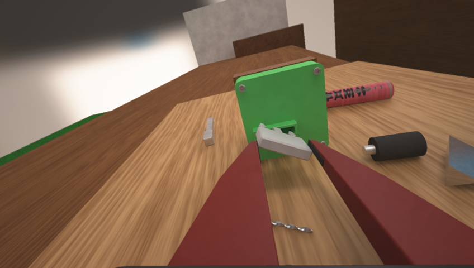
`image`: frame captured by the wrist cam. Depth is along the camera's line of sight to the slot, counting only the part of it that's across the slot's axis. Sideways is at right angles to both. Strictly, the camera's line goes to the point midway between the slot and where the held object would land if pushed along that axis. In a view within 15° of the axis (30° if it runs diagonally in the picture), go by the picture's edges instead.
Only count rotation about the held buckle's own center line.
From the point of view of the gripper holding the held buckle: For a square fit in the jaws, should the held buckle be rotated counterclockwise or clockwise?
Counterclockwise
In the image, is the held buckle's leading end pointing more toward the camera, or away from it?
Away
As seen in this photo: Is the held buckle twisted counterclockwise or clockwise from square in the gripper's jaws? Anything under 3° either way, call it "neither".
Clockwise
